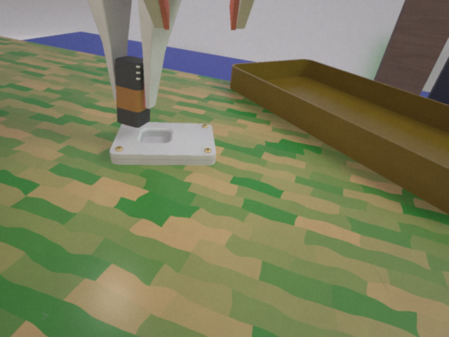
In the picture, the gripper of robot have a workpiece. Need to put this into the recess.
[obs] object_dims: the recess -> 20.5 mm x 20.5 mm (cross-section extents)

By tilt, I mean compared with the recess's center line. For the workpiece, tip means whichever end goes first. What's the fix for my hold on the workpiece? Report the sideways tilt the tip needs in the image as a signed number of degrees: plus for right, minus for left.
5°

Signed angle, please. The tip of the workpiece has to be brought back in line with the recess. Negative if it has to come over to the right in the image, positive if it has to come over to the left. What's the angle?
-5°

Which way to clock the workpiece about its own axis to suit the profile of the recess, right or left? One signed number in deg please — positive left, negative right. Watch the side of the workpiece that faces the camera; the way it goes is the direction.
-22

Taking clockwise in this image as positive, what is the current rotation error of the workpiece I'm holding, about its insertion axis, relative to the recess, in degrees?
+22°

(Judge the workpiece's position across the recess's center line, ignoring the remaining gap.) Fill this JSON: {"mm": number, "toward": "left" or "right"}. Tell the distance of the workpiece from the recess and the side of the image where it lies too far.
{"mm": 13.8, "toward": "left"}

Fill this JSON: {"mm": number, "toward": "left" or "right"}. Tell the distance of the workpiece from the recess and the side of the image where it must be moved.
{"mm": 13.8, "toward": "right"}

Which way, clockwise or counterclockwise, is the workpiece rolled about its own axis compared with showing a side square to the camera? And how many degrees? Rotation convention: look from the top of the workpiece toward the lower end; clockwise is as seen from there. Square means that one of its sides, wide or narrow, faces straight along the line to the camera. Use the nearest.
Clockwise, 31 degrees

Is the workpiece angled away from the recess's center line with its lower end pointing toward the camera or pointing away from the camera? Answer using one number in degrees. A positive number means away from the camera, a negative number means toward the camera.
-2

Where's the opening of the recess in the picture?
(155, 134)

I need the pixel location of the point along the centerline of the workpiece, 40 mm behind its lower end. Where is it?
(133, 60)

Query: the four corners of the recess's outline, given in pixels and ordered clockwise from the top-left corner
(142, 128), (171, 128), (169, 142), (138, 141)

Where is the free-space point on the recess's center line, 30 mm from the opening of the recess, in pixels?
(153, 93)

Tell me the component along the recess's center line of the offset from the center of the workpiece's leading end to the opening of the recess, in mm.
9.8 mm

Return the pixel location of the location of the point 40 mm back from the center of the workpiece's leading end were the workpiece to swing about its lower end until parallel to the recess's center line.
(127, 60)

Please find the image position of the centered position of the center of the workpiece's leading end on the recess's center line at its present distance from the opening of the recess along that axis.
(155, 122)

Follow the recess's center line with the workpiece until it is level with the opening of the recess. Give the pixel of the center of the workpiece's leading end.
(135, 134)
